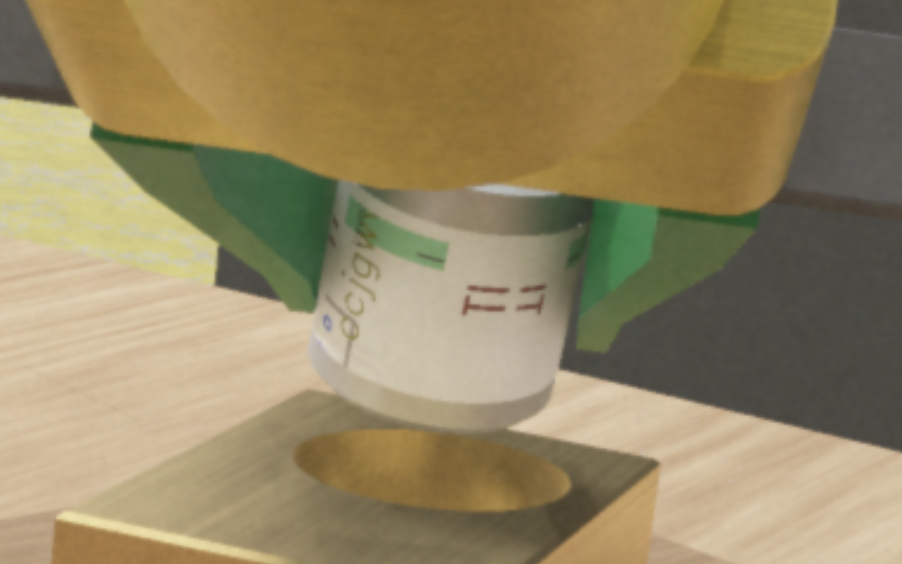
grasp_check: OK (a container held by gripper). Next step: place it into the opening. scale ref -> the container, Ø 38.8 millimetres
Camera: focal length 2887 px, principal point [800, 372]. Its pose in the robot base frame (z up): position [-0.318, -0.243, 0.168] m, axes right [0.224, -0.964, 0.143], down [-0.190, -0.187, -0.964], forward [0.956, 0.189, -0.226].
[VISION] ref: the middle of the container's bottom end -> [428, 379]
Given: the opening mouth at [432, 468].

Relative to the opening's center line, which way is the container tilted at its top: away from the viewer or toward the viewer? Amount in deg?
Toward, 12 degrees

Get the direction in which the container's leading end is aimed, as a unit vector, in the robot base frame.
[0.18, 0.14, -0.97]

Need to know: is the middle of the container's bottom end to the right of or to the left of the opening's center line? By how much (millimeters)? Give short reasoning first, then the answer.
Leading end at [428, 379], opening at [432, 468]
Gap along the axis ≈ 14.3 mm
Pushed straight in, it lands at [418, 466]
Its miss has a component of 14.0 px to the left
Scale that way ≈ 6.35 px/mm
Offset = 14.0 / 6.35 = 2.2 mm
So: Left, 2.2 mm

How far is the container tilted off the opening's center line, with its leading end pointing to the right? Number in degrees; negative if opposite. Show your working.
Leading end at [428, 379]
30 mm back along its center line: [464, 208]
If it were straight, that would be at [450, 193]
The difference has a component of 15.0 px to the right
At about 6.53 px/mm, that's 15.0 / 6.53 = 2.3 mm
Its top leans asin(2.3 / 30) = 4° that way, so its leading end points to the left
So: -4
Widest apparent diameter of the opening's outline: 278 px
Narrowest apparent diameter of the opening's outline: 75 px
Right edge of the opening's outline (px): [570, 483]
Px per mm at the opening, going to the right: 6.3
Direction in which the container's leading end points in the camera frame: [-0.23, 0.88, 0.42]
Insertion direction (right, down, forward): [-0.14, 0.96, 0.23]
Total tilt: 13 degrees
